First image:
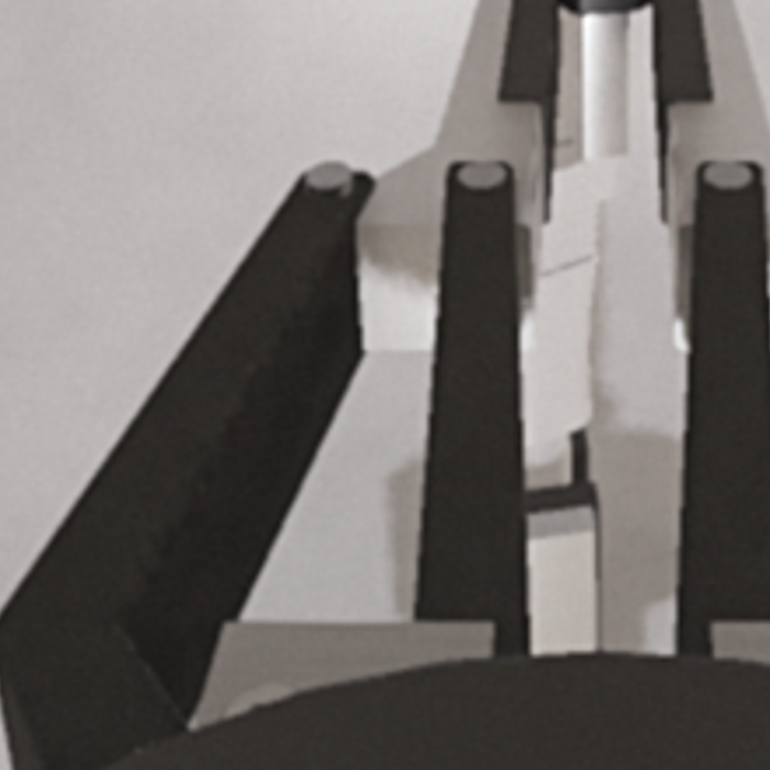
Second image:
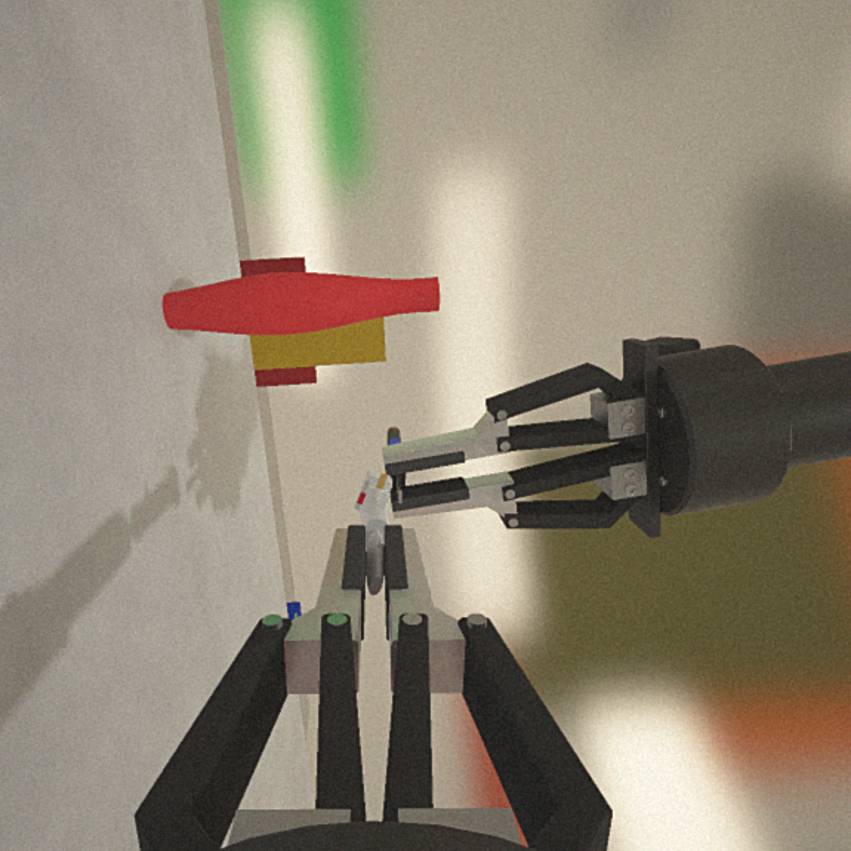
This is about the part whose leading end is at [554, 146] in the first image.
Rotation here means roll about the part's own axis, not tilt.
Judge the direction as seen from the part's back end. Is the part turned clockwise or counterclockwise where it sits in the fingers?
Clockwise
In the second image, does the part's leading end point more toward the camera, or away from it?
Away
